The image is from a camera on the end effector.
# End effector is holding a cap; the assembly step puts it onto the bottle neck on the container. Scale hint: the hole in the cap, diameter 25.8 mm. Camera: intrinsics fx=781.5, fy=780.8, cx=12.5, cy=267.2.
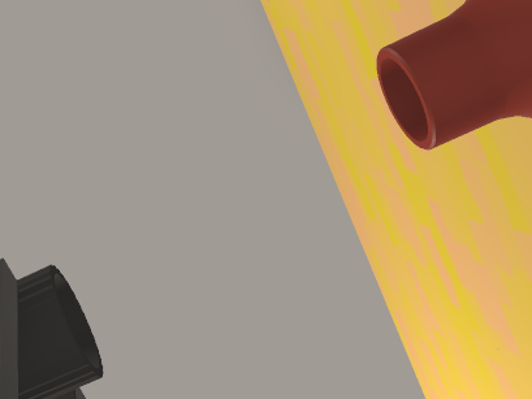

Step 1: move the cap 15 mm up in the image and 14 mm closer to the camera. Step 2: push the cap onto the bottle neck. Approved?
Yes. It's already straight, so go ahead.

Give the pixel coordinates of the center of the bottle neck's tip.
(403, 100)

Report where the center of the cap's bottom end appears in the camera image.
(77, 320)

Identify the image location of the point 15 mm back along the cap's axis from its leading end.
(23, 343)

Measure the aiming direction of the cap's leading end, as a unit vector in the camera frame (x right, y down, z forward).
[0.89, -0.41, -0.21]

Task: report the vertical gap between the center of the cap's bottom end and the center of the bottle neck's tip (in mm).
86 mm

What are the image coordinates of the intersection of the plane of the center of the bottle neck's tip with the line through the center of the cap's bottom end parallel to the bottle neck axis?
(416, 170)

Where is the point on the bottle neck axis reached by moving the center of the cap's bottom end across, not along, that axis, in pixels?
(42, 266)
